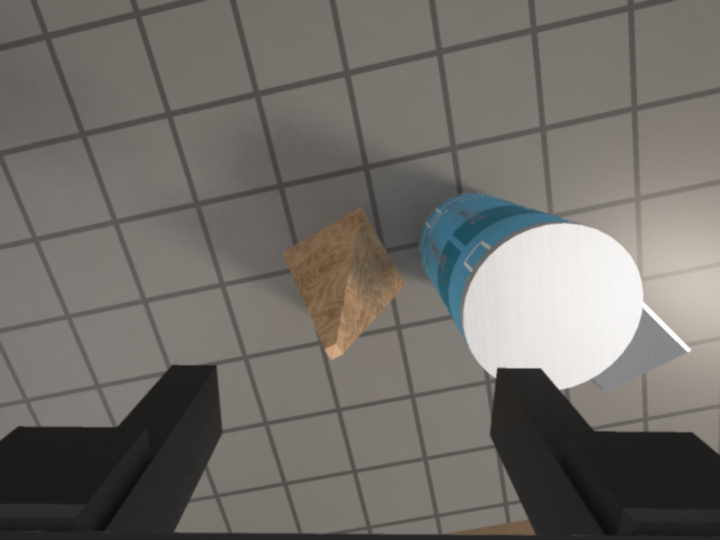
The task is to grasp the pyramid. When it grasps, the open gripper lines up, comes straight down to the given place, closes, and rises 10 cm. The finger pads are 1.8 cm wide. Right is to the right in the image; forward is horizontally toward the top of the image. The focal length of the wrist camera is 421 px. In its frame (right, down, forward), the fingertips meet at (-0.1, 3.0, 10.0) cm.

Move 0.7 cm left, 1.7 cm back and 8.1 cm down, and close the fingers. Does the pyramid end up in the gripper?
Yes.

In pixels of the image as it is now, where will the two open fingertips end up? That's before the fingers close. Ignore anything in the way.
(267, 326) and (414, 327)
